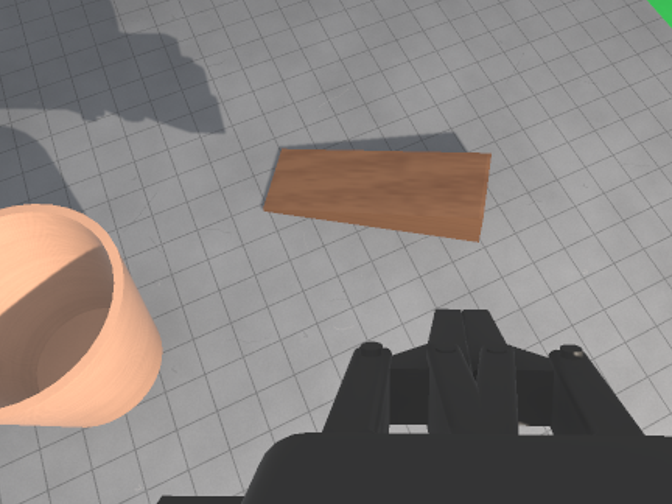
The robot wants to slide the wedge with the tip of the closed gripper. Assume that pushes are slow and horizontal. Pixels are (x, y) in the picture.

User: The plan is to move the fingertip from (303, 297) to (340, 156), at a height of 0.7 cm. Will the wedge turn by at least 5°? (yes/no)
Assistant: yes
